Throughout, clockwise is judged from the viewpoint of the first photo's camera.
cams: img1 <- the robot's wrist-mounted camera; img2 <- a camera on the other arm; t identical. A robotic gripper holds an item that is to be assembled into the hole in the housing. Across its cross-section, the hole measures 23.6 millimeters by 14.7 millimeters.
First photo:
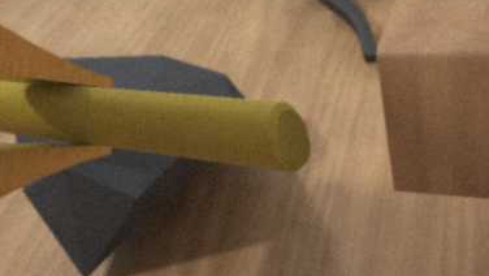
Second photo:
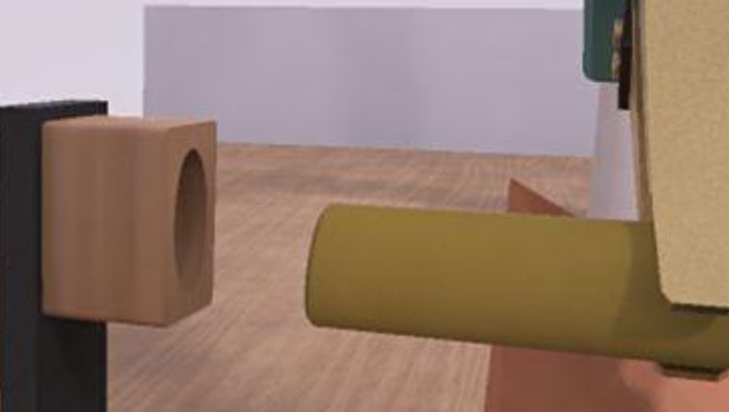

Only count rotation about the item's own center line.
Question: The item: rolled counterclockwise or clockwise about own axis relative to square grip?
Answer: clockwise
